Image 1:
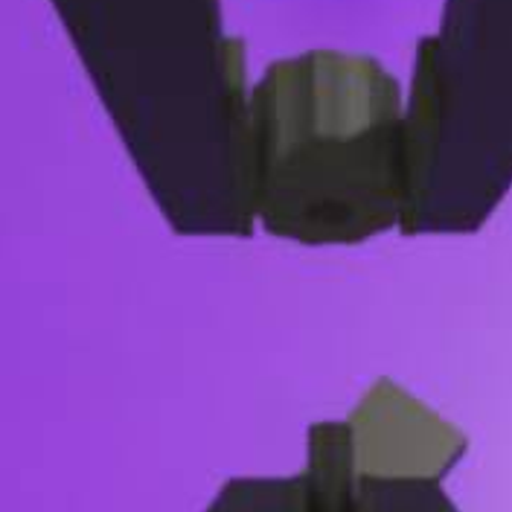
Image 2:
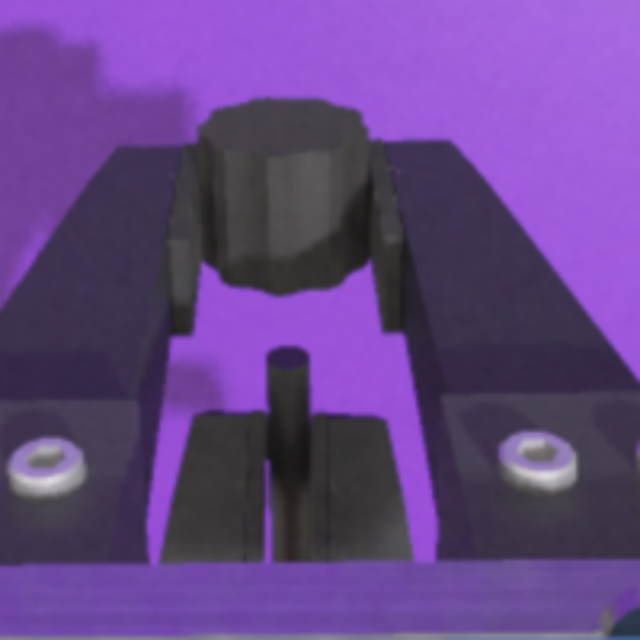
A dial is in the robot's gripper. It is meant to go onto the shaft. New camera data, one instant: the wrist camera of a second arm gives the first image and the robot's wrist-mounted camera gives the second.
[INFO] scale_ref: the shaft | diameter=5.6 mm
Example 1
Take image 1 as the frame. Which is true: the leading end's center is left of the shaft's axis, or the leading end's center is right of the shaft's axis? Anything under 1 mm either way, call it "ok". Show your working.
Leading end at (328, 213), shaft at (329, 427)
Gap along the axis ≈ 20.8 mm
Pushed straight on, it lands at (333, 389)
Its miss has a component of 5.0 px right
Scale that way ≈ 8.69 px/mm
Offset = 5.0 / 8.69 = 0.6 mm
Answer: ok
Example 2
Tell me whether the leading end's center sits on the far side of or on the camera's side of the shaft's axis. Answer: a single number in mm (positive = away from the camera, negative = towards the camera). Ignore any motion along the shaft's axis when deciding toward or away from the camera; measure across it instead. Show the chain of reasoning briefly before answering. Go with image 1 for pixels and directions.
Image 1: leading end at (328, 213), shaft at (329, 427)
Image 2: leading end at (285, 258), shaft at (287, 356)
Let g be the gap along the axis, d the offset away from image 1's camera, and s the offset to the right in image 1
s ≈ 0.6 mm
In image 1 it looks 24.1 mm out along the axis: 0.96 g - 0.29 d = 24.1
In image 2 it looks 10.3 mm out along the axis: 0.85 g + 0.52 d - 0.02 s = 10.3
Solving: g = 20.8 mm, d = -14.2 mm
Answer: -14.2
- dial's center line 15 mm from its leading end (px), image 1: (325, 95)
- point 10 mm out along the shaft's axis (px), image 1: (327, 349)
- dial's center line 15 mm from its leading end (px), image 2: (282, 125)
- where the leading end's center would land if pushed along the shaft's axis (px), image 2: (289, 424)
